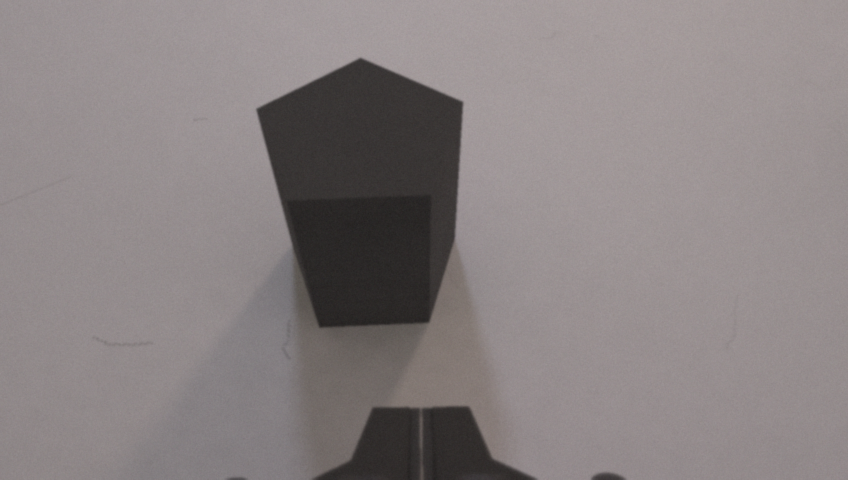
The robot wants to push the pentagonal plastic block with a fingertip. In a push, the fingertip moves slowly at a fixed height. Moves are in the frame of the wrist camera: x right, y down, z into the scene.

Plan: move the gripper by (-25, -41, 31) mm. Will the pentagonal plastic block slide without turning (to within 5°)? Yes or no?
No

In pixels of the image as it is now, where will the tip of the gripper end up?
(299, 195)

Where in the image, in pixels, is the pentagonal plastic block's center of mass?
(367, 204)
